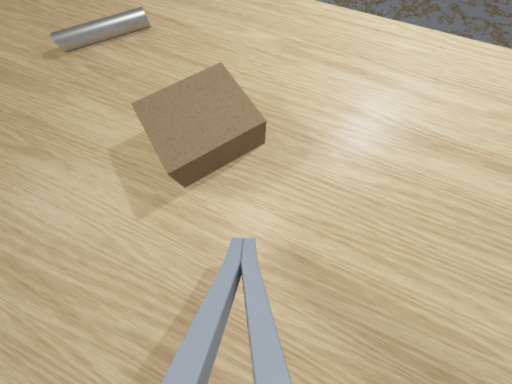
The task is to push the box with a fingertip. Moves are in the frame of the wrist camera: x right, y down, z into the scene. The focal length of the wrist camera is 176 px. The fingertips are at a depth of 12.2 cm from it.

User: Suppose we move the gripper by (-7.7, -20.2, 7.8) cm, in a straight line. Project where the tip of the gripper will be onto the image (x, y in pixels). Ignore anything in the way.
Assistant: (180, 46)

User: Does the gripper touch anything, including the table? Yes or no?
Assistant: Yes

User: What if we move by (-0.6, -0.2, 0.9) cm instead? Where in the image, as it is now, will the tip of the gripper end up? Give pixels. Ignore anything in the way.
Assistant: (236, 238)
